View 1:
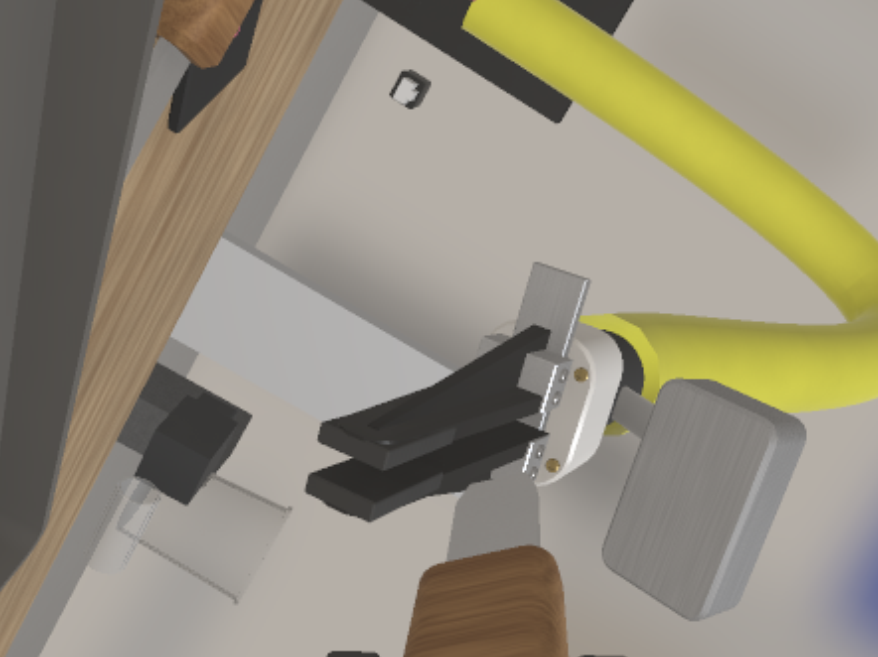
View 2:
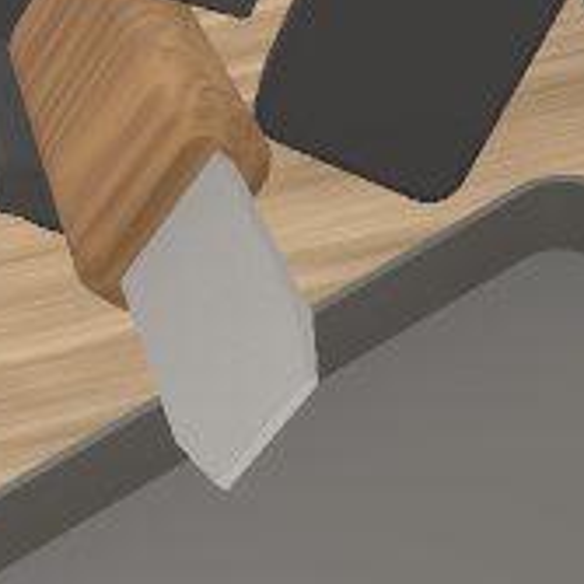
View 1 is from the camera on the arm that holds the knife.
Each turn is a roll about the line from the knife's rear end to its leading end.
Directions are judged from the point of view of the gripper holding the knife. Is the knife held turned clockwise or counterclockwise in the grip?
counterclockwise
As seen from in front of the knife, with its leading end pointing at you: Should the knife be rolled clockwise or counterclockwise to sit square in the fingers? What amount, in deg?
15.7° counterclockwise
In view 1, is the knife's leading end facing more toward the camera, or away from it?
away
